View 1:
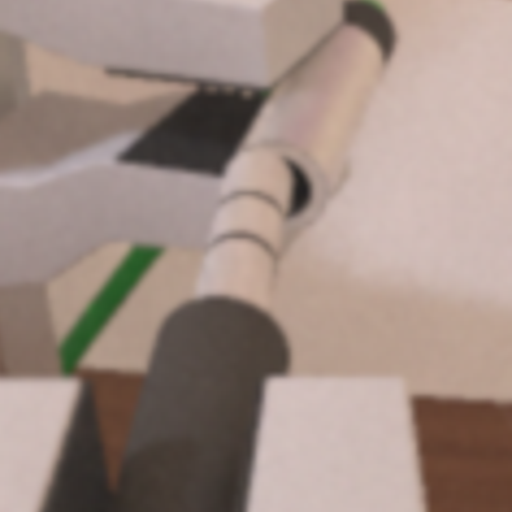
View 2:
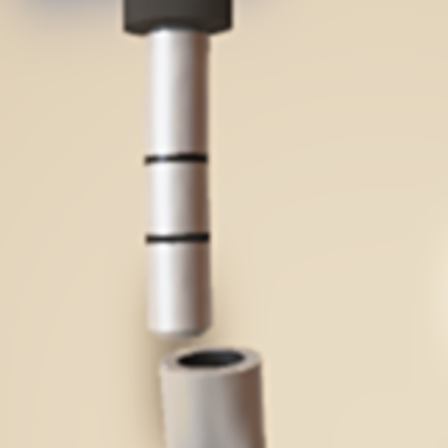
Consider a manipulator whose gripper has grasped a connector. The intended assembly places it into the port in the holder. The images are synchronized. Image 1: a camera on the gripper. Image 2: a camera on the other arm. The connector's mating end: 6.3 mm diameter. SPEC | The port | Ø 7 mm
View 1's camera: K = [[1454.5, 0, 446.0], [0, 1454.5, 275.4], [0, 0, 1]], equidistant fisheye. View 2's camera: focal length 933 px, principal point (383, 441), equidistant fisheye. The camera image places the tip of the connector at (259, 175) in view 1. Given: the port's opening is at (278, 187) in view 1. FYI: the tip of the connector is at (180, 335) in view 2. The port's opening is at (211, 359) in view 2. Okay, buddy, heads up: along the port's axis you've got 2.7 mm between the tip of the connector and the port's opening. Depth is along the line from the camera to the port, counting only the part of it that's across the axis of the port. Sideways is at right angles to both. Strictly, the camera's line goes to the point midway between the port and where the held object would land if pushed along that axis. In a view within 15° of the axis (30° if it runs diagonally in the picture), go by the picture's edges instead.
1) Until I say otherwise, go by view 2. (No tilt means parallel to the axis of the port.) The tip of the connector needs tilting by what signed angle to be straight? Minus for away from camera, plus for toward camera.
-8°
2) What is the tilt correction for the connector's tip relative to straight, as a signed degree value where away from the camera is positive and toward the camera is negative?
+8°
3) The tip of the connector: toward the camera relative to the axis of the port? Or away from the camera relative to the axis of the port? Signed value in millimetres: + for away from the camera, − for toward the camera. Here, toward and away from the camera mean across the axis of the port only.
-0.4
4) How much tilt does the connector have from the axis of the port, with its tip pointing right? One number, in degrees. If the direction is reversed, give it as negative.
-2
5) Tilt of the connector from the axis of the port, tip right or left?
Left
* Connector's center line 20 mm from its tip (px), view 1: (236, 285)
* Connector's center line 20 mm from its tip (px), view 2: (177, 129)
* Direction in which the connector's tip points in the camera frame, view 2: [0.00, 0.97, 0.24]
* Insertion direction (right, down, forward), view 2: [0.00, 0.93, 0.38]
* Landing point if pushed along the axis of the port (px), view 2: (182, 362)
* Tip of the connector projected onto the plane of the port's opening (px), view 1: (266, 162)
